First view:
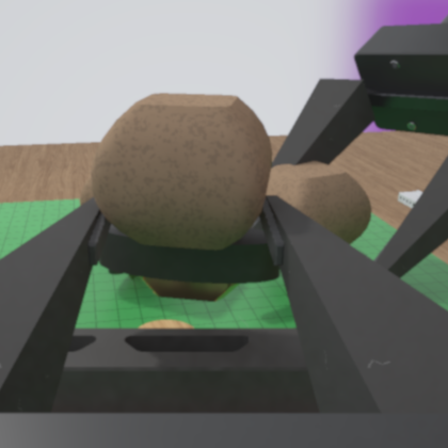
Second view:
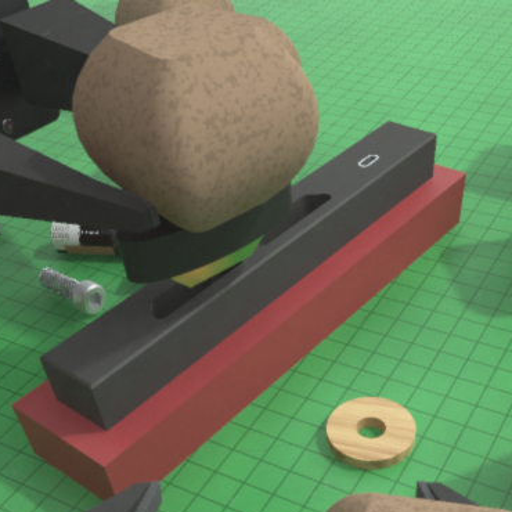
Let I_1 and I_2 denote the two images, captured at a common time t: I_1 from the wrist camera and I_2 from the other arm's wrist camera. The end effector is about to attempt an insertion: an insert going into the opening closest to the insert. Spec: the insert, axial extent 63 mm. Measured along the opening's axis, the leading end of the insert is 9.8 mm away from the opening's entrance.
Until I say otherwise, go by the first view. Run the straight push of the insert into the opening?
No. Roll the insert 10 deg counterclockwise, as seen from its upper end. Move the insert 11.9 mm closer to the camera. Then push it straight in.
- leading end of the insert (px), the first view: (187, 297)
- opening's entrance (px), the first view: (187, 343)
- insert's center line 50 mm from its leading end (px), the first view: (188, 144)
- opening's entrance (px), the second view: (194, 283)
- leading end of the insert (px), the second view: (217, 268)
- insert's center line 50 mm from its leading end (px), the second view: (191, 90)
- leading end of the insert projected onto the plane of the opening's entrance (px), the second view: (222, 296)
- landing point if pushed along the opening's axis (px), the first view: (187, 324)

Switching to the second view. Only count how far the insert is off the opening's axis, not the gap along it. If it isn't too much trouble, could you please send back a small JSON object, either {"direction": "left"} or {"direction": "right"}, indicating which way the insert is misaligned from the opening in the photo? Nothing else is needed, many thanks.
{"direction": "right"}

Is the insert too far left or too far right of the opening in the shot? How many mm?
Right, 7.9 mm
